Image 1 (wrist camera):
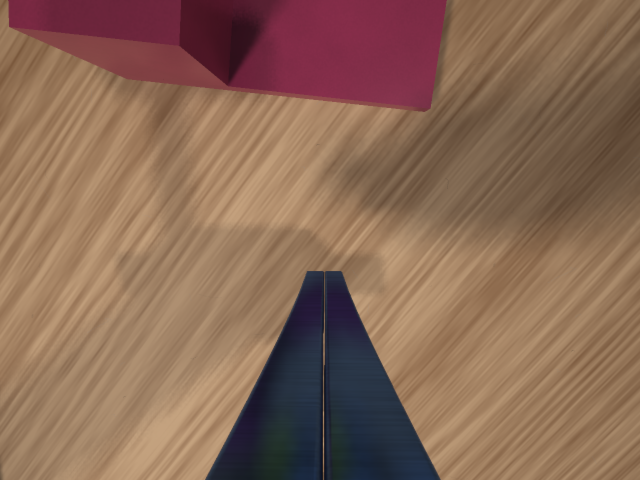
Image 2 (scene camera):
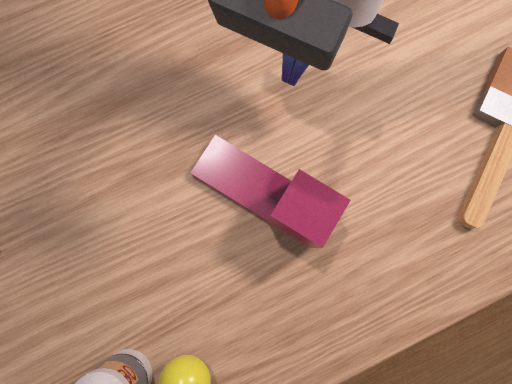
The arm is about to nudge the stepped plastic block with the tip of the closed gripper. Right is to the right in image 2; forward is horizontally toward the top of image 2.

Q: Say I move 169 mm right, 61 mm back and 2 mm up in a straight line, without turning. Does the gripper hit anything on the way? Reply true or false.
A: false
